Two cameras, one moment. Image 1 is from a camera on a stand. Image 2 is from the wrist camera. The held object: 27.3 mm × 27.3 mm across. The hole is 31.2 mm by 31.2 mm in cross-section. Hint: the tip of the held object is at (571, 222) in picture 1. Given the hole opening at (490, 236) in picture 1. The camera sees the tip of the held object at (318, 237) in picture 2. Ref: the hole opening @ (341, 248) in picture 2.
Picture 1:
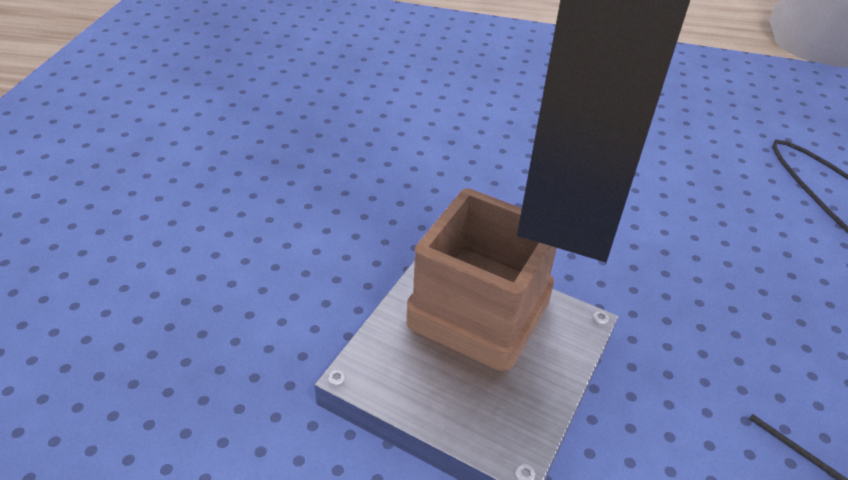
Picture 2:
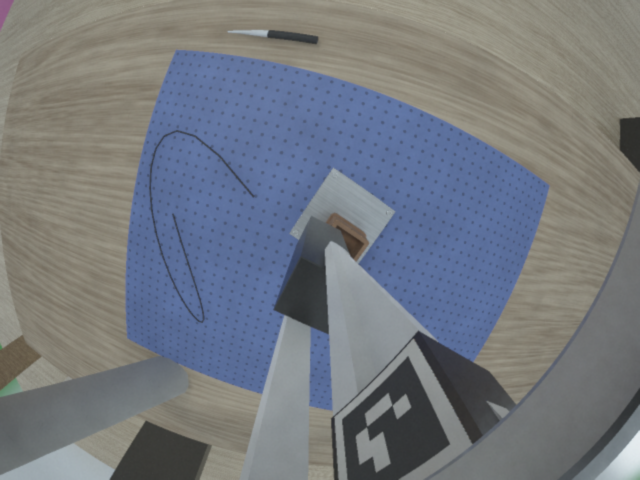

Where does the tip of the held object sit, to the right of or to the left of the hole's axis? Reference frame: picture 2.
left
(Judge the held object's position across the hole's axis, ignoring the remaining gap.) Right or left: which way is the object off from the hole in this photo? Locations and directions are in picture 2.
It's off to the left.
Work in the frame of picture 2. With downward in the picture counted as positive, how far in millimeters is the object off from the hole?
-14.5 mm
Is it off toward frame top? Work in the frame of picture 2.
Yes
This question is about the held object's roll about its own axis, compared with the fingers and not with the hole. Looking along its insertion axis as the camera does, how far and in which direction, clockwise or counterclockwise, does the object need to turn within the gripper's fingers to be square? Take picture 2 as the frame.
It needs to turn 7° clockwise in the fingers.
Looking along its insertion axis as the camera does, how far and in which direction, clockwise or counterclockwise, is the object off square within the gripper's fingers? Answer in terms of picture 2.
It's 7° counterclockwise off square in the fingers.
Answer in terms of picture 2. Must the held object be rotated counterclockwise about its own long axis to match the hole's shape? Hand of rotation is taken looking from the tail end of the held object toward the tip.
no
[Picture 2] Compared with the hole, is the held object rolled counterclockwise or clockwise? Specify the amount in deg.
counterclockwise, 7°
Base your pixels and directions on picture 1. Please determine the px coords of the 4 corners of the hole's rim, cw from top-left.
(469, 195), (549, 225), (513, 282), (428, 246)
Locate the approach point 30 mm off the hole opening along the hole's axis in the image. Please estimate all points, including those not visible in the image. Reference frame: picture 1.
(500, 166)
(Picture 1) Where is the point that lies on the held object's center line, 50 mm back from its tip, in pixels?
(607, 80)
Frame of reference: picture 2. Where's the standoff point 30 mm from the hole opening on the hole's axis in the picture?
(344, 257)
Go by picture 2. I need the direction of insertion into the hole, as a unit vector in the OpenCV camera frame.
[0.01, -0.22, 0.98]
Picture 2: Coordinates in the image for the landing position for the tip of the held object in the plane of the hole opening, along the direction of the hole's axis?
(318, 232)
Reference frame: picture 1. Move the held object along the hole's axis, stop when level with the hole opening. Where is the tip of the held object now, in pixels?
(560, 264)
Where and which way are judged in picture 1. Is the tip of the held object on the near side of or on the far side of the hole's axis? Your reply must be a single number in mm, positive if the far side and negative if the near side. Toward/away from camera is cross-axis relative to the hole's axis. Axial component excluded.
-7.0
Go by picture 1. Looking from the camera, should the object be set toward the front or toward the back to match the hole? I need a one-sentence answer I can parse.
It should be set toward the back.
